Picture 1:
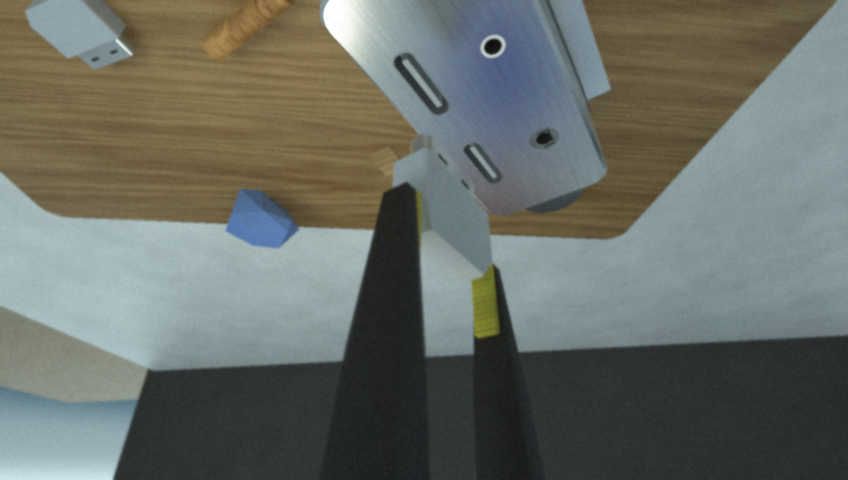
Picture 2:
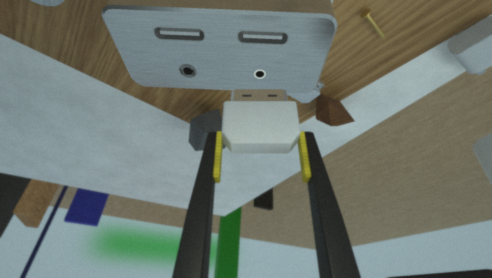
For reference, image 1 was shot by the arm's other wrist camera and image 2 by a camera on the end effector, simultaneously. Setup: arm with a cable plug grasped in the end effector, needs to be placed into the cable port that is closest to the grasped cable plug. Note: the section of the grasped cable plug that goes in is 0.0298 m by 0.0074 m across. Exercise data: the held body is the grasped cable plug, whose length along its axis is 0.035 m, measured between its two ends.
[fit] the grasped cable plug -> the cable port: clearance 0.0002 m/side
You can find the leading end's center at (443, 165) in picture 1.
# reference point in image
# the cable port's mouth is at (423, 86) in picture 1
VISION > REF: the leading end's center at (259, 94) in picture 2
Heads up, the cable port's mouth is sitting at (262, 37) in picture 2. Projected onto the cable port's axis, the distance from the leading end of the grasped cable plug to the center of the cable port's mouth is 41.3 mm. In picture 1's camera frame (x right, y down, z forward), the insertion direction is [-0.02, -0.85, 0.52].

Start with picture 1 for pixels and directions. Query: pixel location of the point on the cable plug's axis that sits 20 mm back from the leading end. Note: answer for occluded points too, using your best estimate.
(445, 216)
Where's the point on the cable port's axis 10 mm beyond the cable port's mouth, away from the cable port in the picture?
(423, 104)
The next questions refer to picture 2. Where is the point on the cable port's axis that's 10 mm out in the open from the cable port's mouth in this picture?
(262, 47)
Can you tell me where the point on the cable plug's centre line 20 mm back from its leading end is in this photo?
(260, 123)
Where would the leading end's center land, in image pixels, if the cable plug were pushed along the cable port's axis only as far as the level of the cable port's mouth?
(260, 46)
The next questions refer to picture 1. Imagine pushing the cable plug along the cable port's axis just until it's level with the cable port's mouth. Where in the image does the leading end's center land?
(438, 80)
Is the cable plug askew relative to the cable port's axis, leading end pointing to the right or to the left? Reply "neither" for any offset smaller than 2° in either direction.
neither
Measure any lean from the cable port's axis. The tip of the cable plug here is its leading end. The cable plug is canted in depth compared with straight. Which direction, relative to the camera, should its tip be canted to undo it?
Toward the camera
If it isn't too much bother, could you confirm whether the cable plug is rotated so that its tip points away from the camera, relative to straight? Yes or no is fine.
Yes
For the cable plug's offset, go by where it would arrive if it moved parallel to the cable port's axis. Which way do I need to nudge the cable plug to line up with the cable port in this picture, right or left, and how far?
Left, 5.8 mm
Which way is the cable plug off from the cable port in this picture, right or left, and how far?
Right, 5.8 mm
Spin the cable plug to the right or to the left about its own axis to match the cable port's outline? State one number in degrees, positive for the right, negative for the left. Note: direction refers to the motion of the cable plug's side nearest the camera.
+1
